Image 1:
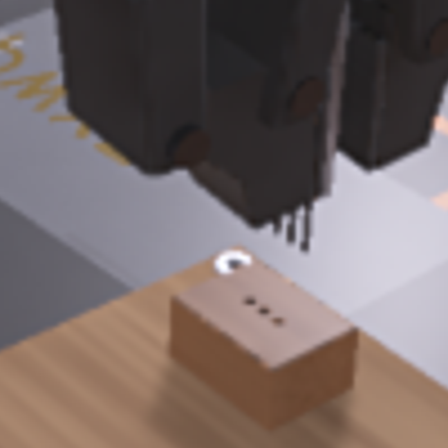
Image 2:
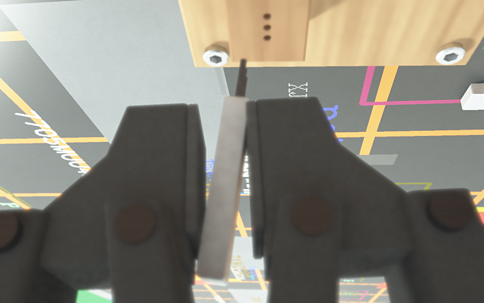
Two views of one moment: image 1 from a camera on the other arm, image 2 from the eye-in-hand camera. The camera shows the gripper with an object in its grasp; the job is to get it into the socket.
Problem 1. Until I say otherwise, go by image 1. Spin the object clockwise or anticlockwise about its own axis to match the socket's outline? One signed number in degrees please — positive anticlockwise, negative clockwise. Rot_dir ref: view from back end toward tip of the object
2
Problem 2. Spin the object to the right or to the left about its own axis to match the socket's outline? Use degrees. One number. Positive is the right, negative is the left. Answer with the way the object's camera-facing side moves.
2
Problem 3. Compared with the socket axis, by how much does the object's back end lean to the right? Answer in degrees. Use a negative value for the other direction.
1
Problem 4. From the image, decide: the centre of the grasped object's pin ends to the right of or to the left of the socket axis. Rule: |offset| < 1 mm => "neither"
right
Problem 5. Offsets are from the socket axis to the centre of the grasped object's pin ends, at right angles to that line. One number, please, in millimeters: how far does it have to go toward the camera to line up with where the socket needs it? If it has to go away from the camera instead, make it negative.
+2.4 mm
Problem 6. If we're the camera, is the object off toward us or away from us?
away from us
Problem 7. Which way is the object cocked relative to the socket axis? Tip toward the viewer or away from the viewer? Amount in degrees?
toward, 7 degrees
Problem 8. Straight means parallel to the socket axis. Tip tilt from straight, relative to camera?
7° toward the camera.
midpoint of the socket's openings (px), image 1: (264, 310)
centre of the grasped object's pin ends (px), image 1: (290, 242)
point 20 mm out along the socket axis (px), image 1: (272, 166)
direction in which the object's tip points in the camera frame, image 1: [-0.09, 0.89, 0.45]
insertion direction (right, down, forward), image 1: [-0.08, 0.82, 0.56]
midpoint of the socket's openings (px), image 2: (267, 28)
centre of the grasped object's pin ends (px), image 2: (244, 69)
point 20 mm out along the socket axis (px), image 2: (265, 135)
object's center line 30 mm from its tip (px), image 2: (215, 263)
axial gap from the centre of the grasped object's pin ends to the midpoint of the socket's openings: 8.3 mm
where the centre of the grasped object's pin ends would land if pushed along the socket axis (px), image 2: (245, 28)
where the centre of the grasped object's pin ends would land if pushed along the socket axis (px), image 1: (286, 300)
